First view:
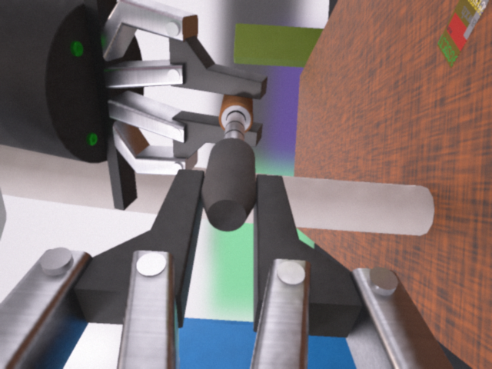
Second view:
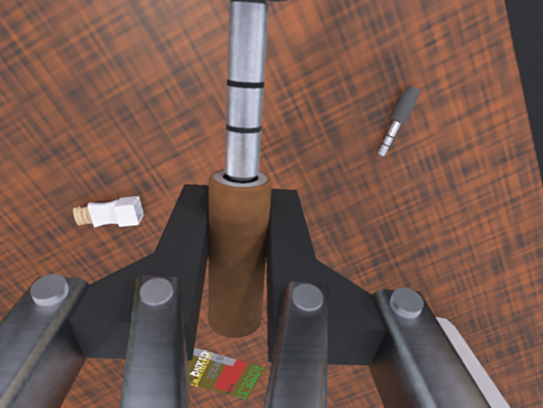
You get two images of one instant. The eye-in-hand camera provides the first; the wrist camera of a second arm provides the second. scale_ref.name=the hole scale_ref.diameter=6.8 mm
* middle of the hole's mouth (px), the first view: (236, 119)
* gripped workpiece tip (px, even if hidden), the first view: (235, 120)
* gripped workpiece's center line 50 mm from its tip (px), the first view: (228, 199)
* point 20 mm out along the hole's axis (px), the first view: (233, 143)
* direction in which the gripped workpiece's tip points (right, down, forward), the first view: [0.02, -0.51, 0.86]
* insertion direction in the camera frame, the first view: [0.02, -0.51, 0.86]
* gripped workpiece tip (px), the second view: (241, 176)
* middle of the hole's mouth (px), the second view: (240, 177)
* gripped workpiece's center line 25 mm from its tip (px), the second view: (247, 31)
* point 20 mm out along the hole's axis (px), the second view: (245, 65)
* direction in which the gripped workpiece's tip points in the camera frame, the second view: [-0.07, 0.91, 0.40]
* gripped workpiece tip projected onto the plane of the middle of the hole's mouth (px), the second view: (241, 177)
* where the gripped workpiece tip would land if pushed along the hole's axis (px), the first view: (235, 120)

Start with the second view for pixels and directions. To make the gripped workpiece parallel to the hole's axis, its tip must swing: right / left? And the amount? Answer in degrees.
0°

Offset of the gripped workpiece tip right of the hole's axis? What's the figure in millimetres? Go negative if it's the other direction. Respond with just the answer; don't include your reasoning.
0.2

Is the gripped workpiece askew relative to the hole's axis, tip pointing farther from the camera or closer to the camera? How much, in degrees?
0°

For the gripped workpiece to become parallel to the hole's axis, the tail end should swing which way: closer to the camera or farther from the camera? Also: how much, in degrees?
0°
